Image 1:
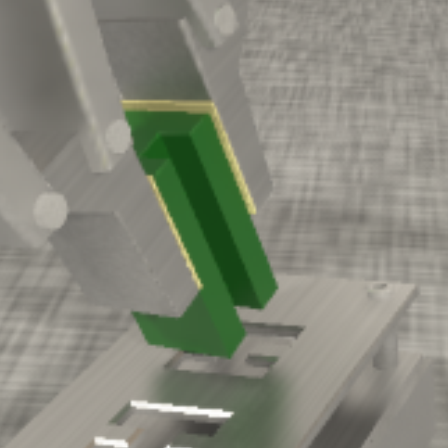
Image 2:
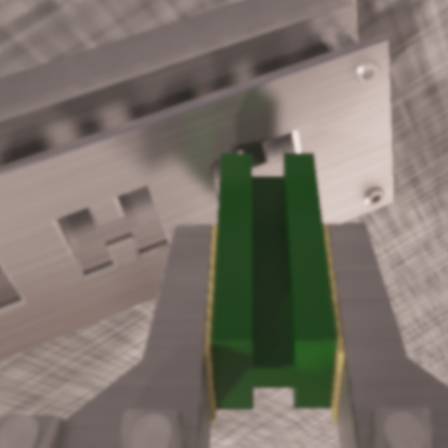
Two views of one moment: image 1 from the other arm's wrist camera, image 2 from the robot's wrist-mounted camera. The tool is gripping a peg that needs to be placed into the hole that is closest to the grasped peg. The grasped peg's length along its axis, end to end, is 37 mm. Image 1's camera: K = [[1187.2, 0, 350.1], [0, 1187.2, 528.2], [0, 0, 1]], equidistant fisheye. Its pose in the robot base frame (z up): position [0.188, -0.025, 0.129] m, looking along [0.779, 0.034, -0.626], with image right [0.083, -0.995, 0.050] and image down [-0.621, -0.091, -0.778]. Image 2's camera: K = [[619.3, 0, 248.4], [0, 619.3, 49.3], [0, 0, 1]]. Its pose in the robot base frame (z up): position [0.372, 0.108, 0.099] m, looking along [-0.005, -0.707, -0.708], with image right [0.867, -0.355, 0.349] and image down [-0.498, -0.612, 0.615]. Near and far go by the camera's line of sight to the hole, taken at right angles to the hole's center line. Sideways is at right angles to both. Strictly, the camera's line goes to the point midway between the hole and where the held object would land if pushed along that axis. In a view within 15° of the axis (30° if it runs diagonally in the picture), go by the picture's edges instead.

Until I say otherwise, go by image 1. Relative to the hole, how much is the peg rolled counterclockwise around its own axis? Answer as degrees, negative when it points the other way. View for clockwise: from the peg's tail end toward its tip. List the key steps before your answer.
Across its tip, its midline runs from (188, 352) to (237, 282)
Matched to the hole, that would run from (195, 353) to (231, 282)
So it's rolled about 8° clockwise
Answer: -8
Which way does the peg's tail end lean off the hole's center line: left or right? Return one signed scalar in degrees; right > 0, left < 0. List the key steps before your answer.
Tip at (213, 316)
30 mm back along its center line: (150, 179)
If it were straight, that would be at (188, 147)
The difference has a component of 40.3 px left
At about 6.48 px/mm, that's 40.3 / 6.48 = 6.2 mm
Its tail end leans asin(6.2 / 30) = 12° that way, so its tip points right
Answer: -12
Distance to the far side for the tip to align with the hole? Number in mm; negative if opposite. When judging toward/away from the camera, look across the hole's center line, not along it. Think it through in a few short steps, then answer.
Image 1: tip at (213, 316), hole at (235, 346)
Image 2: tip at (267, 185), hole at (259, 179)
Let g be the gap along the axis, d the offset away from image 1's camera, and s the offset to the right in image 1
s ≈ -2.8 mm
In image 1 it looks 5.5 mm out along the axis: 0.9 g + 0.44 d = 5.5
In image 2 it looks 0.8 mm across the axis (right is positive): 0.94 d + 0.33 s = 0.8
Solving: g = 5.2 mm, d = 1.8 mm
Answer: -1.8
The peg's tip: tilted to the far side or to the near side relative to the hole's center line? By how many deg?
15 deg to the far side
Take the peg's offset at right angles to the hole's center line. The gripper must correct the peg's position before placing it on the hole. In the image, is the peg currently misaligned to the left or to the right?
To the left
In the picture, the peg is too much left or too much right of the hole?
Too much left
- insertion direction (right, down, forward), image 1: [0.08, 0.81, 0.59]
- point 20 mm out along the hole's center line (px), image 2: (299, 257)
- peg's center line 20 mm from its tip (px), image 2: (270, 275)
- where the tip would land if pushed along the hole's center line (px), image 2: (258, 167)
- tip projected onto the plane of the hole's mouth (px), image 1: (218, 344)
